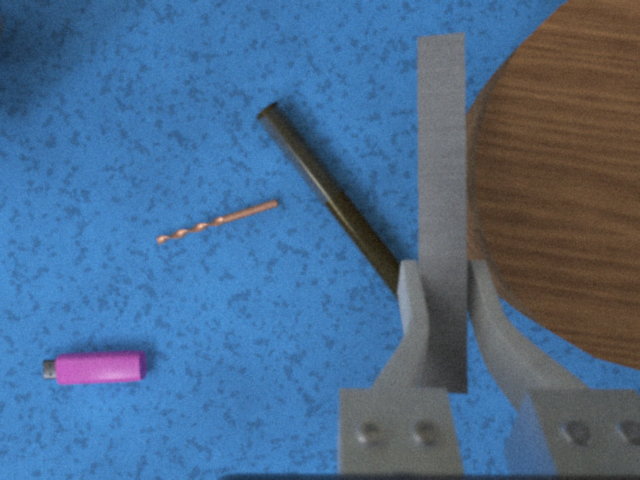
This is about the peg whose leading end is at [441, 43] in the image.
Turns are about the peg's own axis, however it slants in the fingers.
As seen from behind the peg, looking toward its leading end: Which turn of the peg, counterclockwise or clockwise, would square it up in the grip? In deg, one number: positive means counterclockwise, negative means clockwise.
-14.0

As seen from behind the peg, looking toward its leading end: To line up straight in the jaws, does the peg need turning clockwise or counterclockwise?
clockwise
